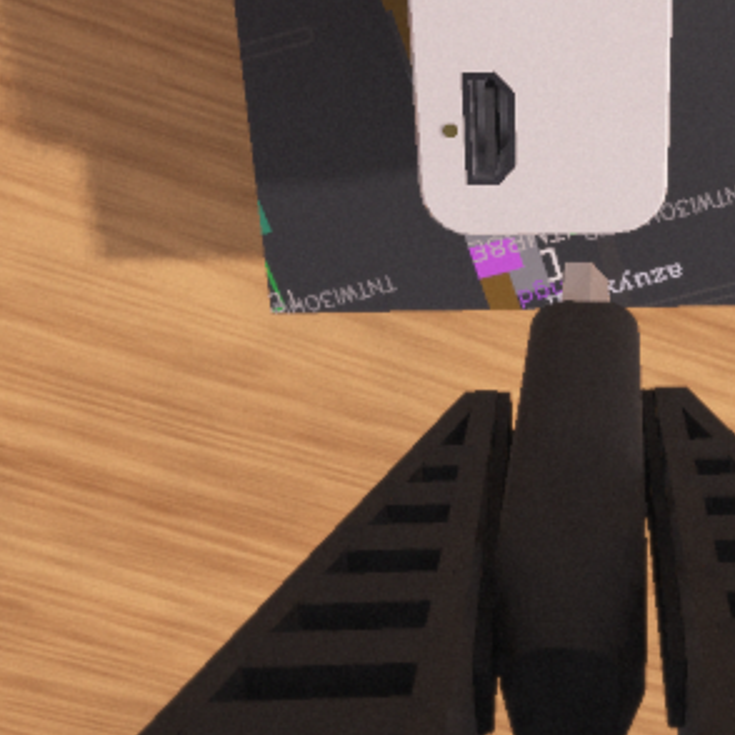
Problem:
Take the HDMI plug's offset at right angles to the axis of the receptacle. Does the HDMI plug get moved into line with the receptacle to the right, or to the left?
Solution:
left

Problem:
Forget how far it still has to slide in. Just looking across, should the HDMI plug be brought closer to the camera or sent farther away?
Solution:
closer

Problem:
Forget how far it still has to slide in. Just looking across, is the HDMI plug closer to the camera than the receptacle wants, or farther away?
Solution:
farther away

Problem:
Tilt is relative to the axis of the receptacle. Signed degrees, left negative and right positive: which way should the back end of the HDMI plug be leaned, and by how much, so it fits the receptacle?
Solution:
+3°

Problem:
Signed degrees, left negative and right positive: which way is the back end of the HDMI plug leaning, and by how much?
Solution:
-3°

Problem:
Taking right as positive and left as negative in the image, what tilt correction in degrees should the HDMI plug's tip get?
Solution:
-3°
